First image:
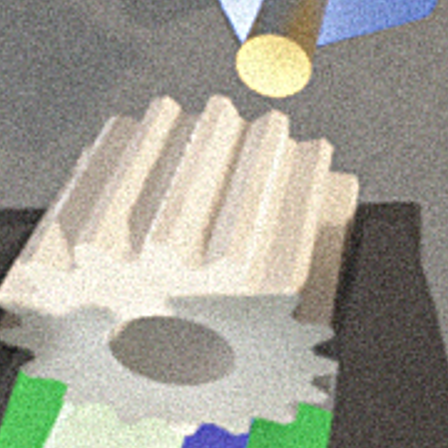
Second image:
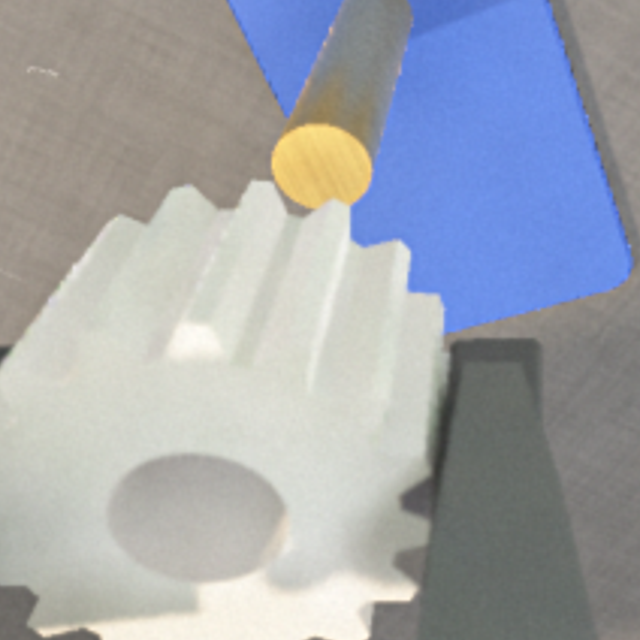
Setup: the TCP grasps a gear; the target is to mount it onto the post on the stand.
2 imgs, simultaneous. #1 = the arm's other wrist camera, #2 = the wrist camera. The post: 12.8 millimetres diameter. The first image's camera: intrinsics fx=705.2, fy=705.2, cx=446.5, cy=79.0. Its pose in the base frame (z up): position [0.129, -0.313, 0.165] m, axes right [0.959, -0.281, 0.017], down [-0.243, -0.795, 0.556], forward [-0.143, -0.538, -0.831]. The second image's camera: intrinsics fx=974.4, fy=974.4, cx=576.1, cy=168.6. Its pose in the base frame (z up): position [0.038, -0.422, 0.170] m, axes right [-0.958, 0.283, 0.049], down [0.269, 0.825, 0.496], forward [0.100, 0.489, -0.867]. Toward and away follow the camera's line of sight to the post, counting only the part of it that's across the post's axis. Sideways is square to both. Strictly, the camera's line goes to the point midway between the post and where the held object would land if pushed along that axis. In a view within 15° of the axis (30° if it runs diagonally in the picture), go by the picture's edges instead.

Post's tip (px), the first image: (273, 66)
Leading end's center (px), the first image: (225, 202)
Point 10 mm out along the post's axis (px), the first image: (262, 99)
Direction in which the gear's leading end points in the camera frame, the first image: [0.01, -0.61, 0.80]
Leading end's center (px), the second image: (260, 348)
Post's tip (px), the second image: (322, 168)
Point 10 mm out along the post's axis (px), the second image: (307, 209)
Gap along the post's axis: 34.8 mm
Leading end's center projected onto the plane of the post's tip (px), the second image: (322, 172)
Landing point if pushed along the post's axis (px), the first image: (273, 63)
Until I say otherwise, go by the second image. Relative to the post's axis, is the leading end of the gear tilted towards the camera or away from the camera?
Away
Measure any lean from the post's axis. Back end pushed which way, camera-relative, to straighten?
Away from the camera.
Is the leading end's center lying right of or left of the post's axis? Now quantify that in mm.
Right, 0.2 mm
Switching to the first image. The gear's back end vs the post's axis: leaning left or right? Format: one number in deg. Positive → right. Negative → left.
0
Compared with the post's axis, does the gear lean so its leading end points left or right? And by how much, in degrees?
0°
